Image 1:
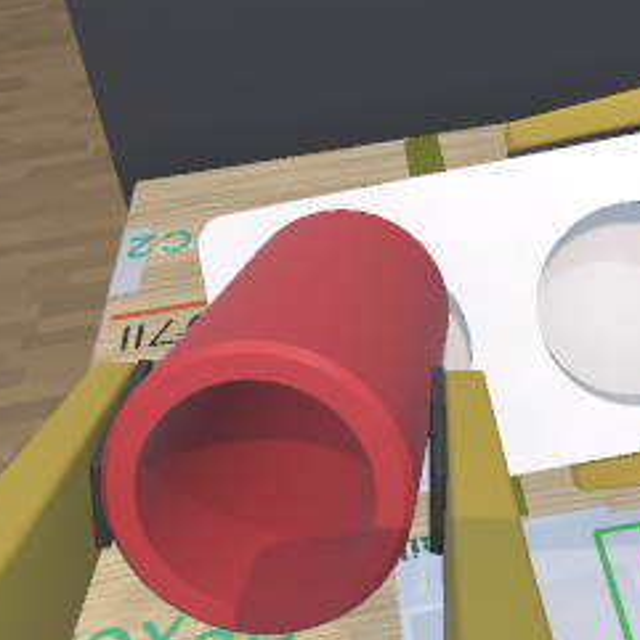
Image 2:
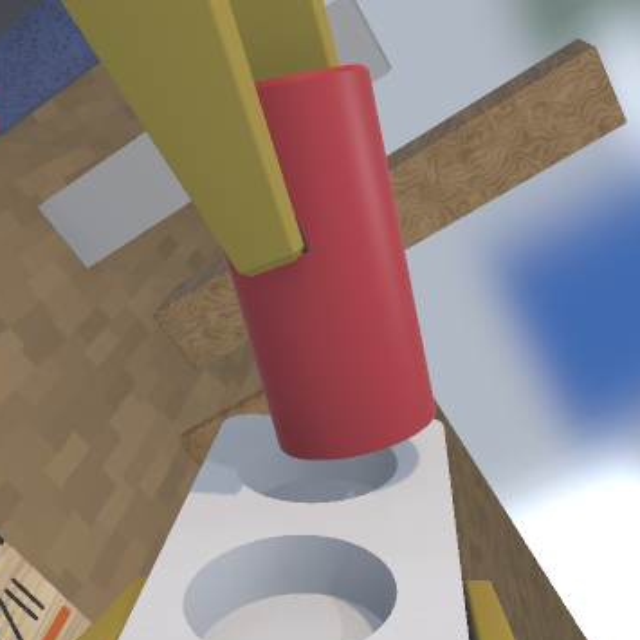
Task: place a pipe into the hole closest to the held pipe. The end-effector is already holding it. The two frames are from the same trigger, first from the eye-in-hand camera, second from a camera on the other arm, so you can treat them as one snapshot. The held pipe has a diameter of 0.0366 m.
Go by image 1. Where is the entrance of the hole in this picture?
(370, 355)
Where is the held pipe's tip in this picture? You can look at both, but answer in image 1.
(344, 311)
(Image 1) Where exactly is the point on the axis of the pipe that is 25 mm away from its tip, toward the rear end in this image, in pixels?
(321, 359)
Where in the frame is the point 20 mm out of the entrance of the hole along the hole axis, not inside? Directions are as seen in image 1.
(356, 368)
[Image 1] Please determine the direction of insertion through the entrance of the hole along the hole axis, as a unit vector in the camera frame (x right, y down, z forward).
[0.03, 0.03, 1.00]
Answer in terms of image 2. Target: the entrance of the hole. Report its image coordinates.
(317, 463)
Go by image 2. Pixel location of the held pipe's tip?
(357, 424)
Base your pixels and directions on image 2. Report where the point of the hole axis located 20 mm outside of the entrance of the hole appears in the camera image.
(314, 381)
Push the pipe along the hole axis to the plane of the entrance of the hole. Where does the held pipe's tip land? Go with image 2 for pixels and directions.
(357, 460)
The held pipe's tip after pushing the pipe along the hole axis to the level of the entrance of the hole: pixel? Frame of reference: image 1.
(351, 307)
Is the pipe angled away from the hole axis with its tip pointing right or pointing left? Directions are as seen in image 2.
Right
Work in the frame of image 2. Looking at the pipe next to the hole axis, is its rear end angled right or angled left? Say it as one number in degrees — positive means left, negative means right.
12
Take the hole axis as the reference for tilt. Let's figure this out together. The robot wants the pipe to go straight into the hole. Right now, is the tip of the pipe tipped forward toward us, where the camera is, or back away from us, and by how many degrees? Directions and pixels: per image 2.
Forward toward us, 4 degrees.
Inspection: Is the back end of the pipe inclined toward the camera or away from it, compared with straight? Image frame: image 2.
The back end is inclined 4° away from the camera.
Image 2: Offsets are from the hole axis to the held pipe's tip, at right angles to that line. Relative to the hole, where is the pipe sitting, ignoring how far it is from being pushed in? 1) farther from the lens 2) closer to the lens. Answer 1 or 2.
1
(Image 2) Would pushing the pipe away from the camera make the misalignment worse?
Yes
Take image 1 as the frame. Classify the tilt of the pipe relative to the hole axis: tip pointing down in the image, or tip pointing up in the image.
Up
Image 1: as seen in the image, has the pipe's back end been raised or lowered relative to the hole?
it's been lowered.
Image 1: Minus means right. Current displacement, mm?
3.5 mm
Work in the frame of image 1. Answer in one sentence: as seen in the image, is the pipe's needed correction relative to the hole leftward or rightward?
Its needed correction is rightward.
